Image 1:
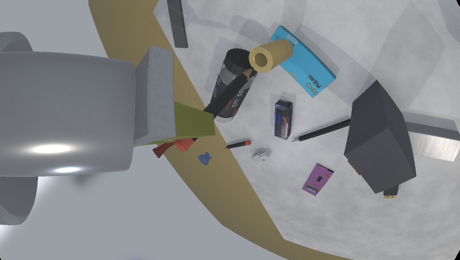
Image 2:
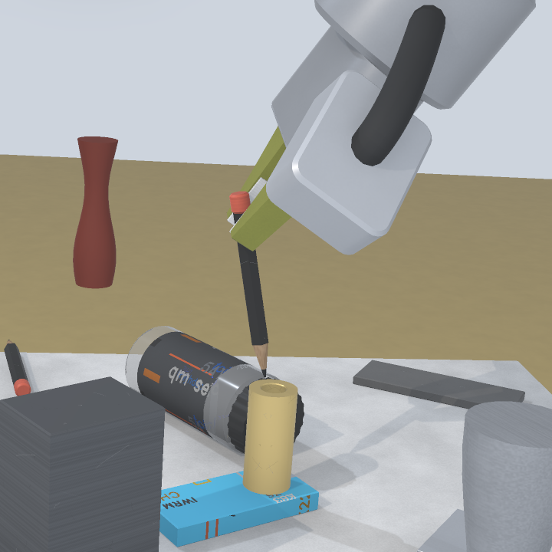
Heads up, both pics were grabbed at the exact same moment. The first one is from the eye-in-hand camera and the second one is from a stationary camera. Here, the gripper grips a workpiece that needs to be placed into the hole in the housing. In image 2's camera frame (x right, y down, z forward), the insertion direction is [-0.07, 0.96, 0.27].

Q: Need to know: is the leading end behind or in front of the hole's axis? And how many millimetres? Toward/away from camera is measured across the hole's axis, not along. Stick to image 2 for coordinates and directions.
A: Behind, 7.9 mm
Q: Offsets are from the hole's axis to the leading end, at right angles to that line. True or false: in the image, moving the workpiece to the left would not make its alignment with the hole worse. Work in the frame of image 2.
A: False
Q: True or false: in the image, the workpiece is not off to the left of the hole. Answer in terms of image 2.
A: False
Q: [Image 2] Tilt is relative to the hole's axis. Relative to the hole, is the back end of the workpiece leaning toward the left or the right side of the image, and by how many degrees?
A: Toward the left side, 11 degrees
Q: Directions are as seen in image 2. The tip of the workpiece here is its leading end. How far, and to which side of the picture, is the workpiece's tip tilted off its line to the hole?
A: 11° to the right
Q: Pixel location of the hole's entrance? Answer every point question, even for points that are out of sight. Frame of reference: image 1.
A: (260, 60)
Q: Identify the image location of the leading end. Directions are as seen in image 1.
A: (253, 67)
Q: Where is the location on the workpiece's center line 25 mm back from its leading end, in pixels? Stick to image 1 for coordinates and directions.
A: (237, 83)
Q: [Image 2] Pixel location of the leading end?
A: (264, 377)
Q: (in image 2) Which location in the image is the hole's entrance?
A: (273, 388)
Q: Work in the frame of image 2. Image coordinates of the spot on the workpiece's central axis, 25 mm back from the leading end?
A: (257, 326)
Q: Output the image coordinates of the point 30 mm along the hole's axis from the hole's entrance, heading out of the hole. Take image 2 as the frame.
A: (278, 326)
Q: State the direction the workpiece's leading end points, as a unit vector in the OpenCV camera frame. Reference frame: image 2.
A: [0.13, 0.95, 0.27]
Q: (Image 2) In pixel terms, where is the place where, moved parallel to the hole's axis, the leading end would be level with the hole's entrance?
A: (264, 381)
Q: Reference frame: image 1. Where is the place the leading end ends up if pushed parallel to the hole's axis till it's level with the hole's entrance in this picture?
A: (254, 66)
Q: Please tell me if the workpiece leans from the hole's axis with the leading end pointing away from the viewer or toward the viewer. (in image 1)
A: Toward
